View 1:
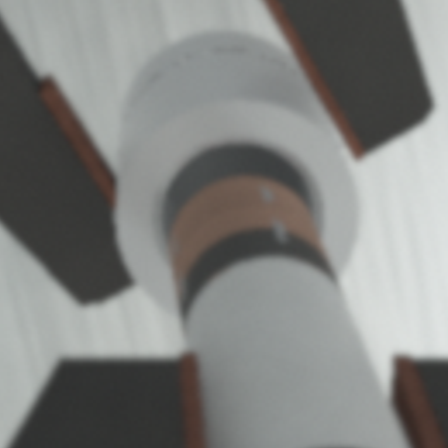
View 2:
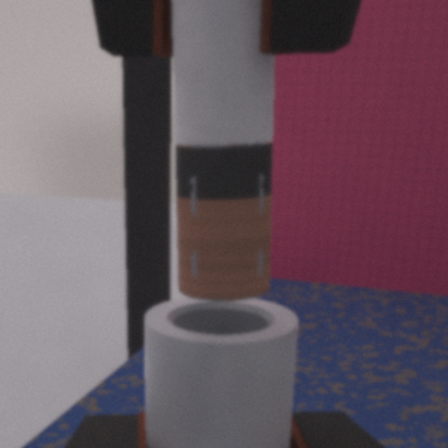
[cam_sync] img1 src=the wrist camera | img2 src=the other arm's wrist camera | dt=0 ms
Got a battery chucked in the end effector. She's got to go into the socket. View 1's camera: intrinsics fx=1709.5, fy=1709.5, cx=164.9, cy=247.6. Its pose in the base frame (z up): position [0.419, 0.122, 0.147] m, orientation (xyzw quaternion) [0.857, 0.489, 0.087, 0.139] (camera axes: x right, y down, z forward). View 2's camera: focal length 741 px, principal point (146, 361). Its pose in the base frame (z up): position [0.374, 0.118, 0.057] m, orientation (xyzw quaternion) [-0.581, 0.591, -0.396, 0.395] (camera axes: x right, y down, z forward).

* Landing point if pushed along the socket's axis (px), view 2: (222, 314)
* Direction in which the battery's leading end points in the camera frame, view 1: [-0.06, -0.35, 0.94]
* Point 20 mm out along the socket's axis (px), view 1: (257, 321)
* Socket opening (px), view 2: (220, 317)
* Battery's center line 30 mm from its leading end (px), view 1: (297, 434)
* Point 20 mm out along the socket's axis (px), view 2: (225, 137)
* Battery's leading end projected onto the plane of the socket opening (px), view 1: (240, 232)
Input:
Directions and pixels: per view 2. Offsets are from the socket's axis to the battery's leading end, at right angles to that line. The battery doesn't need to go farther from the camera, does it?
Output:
No, it doesn't.
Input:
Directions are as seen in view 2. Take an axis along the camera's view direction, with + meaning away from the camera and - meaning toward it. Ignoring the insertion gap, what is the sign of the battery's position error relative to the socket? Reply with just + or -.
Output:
+
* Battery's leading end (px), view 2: (223, 291)
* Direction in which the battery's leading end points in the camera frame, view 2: [0.04, 0.94, 0.33]
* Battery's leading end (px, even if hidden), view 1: (242, 245)
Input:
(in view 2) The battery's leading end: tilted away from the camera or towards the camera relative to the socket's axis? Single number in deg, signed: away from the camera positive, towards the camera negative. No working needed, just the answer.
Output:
-2
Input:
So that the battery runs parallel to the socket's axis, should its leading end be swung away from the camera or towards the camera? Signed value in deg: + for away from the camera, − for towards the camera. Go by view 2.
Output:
+2
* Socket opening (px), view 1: (238, 219)
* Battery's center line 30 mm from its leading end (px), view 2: (223, 5)
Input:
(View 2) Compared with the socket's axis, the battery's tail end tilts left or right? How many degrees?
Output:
Left, 2 deg
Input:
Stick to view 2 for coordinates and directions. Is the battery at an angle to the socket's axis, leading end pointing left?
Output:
No
